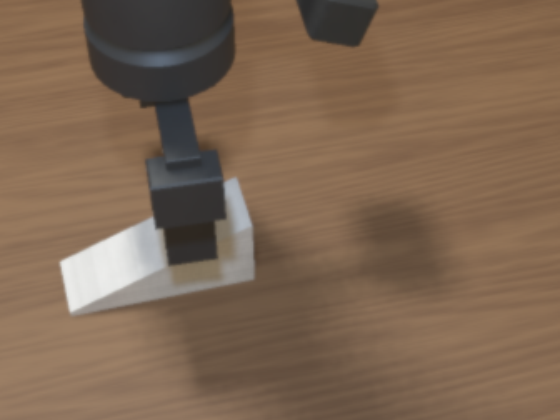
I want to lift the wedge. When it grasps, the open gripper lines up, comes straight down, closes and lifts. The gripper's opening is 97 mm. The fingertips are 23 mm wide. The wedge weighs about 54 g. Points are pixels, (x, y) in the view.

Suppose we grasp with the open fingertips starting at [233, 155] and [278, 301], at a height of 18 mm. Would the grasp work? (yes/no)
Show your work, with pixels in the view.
Way in: clear.
The fingers overlap it by 21 mm from their tips.
Width at the pads: 31 mm
Once gripped, the pads press on it head-on.
Weight: about 54 g
Center of mass: [181, 249], 31 mm horizontally from the middle of where it's gripped
The pads can hold that.
Answer: yes
